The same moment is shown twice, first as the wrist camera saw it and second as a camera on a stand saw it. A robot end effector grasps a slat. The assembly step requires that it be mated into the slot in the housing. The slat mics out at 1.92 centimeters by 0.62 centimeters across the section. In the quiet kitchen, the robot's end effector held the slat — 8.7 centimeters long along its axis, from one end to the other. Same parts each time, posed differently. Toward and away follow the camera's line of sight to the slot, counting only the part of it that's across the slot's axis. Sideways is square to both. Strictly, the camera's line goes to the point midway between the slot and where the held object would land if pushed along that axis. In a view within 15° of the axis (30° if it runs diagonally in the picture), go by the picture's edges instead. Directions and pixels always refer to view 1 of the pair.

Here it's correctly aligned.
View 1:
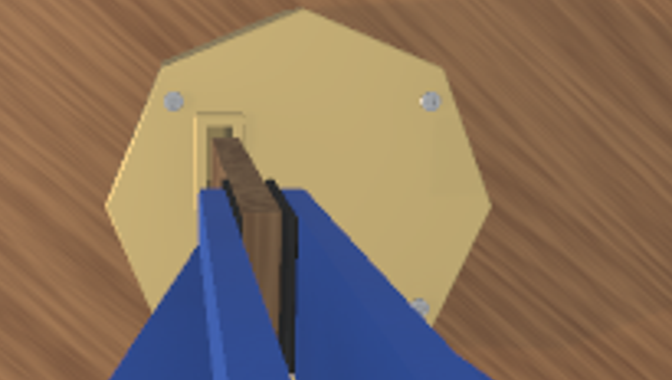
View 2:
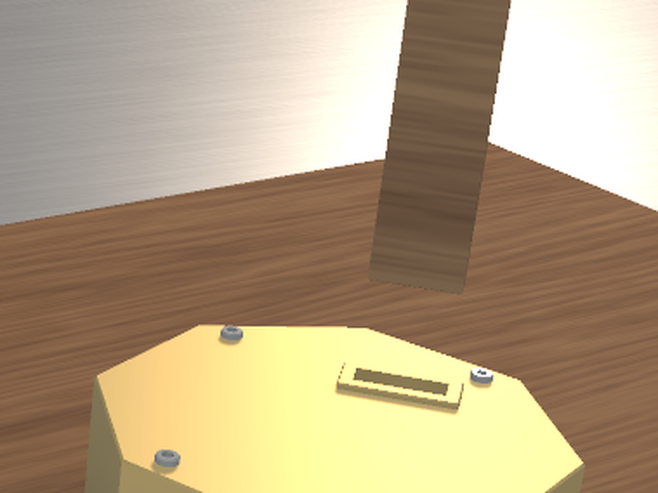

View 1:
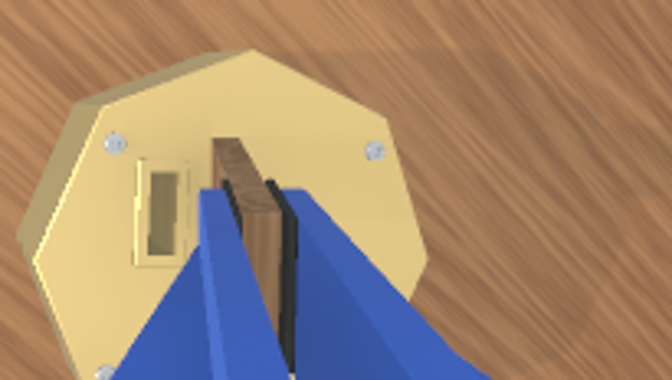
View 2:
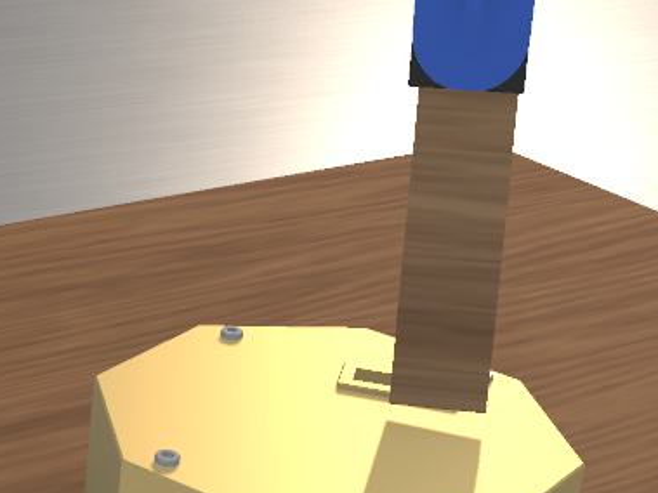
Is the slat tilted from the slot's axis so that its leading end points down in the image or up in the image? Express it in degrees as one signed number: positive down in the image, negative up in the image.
-9
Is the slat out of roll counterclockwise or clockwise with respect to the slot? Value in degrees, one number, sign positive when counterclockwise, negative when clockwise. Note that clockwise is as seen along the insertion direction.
3
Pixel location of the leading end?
(224,178)
